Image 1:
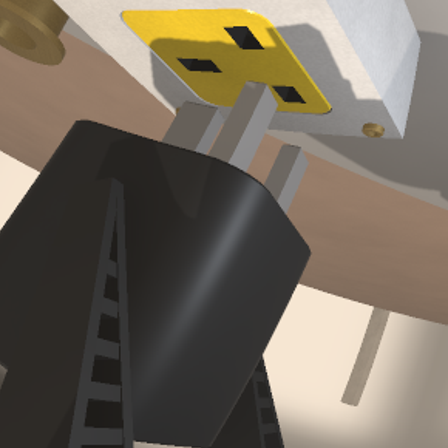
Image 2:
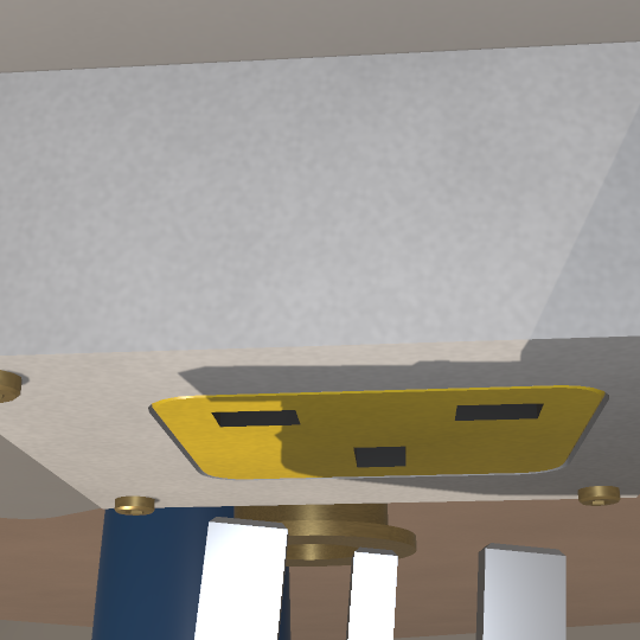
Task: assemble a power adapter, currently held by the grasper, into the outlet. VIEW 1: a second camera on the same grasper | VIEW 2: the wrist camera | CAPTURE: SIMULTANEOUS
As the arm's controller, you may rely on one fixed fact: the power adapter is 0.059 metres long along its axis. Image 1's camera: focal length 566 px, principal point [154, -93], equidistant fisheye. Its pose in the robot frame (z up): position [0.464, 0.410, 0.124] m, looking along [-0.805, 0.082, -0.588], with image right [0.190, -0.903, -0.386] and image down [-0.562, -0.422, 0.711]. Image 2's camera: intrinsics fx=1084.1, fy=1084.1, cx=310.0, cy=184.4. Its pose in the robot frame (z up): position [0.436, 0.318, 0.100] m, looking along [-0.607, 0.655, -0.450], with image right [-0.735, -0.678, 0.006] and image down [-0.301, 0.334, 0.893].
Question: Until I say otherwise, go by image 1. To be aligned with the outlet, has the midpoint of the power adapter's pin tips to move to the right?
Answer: no

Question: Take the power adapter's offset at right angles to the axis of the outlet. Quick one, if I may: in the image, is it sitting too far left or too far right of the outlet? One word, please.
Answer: right

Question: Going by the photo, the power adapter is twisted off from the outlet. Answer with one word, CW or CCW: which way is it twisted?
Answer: CW

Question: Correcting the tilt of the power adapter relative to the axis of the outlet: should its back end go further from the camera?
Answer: yes

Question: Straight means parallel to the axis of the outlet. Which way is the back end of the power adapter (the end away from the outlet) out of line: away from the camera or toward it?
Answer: Toward it

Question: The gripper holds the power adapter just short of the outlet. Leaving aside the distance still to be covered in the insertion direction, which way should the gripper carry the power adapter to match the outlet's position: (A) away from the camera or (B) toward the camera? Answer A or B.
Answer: A
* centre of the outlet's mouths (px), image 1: [228, 66]
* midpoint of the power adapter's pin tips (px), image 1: [237, 115]
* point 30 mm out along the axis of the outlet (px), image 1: [174, 199]
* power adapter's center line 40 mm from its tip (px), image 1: [134, 300]
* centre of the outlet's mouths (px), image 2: [379, 440]
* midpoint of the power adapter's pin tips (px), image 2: [378, 544]
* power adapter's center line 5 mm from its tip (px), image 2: [374, 604]
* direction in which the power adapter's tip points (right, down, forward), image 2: [0.09, -0.92, 0.39]
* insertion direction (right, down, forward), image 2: [-0.01, -0.89, 0.45]
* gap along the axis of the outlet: 10.9 mm
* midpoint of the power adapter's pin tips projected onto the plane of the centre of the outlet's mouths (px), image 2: [374, 423]
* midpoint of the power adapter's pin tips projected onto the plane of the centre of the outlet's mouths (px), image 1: [254, 67]
